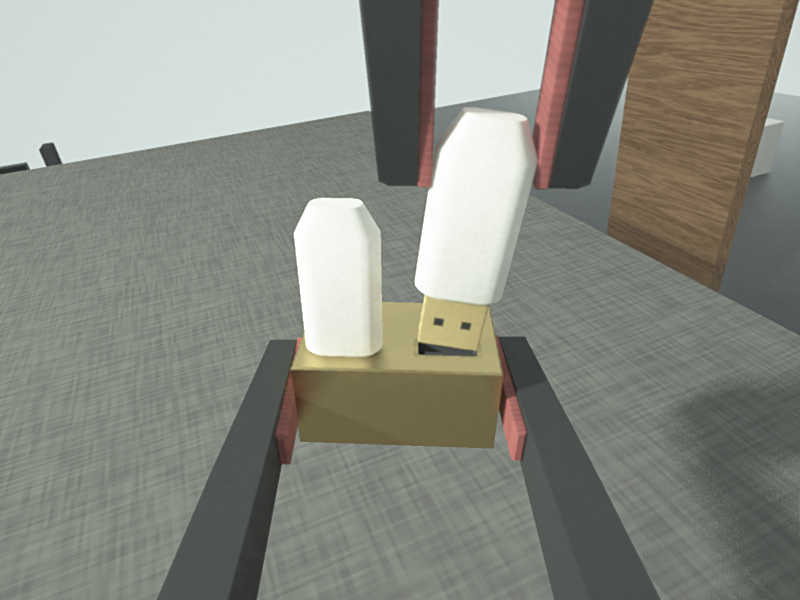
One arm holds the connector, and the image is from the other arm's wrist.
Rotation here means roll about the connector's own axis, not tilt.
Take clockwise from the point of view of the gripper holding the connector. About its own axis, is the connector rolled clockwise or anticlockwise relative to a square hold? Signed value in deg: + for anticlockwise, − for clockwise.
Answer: -3
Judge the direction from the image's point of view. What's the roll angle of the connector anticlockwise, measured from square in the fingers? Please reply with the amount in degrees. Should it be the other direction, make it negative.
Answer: -3
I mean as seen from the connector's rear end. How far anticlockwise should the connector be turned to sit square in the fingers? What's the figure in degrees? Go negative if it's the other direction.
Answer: 3
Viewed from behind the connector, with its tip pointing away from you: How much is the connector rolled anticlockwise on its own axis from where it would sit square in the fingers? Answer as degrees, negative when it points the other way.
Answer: -3
